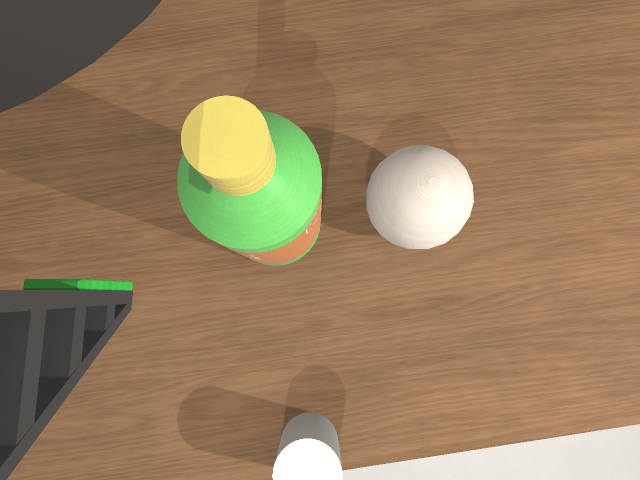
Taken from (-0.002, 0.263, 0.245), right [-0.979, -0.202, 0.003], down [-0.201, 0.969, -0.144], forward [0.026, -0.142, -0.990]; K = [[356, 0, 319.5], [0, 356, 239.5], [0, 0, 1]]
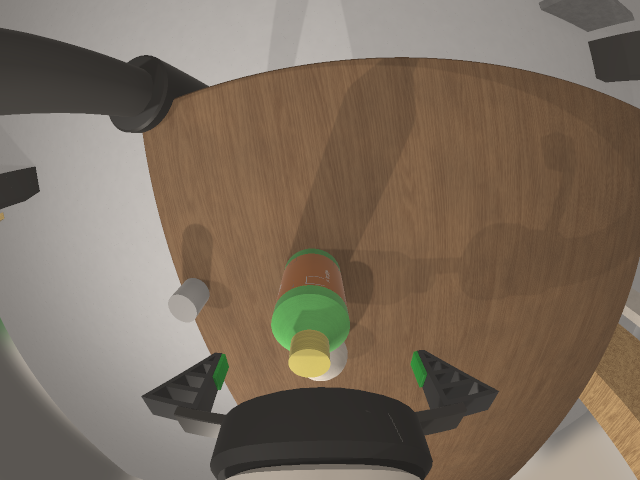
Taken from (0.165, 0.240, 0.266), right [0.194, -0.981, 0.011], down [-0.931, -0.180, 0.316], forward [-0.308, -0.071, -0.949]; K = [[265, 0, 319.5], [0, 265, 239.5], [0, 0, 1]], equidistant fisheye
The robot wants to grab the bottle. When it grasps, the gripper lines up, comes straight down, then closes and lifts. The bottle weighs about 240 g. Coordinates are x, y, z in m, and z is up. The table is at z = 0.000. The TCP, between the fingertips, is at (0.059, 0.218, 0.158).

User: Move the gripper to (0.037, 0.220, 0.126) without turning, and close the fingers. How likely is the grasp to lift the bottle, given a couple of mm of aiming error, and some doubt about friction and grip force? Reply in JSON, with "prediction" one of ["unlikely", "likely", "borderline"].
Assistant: {"prediction": "likely"}

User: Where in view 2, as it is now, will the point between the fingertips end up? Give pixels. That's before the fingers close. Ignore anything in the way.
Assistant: (310, 352)

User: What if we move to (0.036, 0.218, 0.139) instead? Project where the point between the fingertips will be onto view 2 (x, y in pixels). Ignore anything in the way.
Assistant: (312, 366)

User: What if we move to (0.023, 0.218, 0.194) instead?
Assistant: (307, 448)
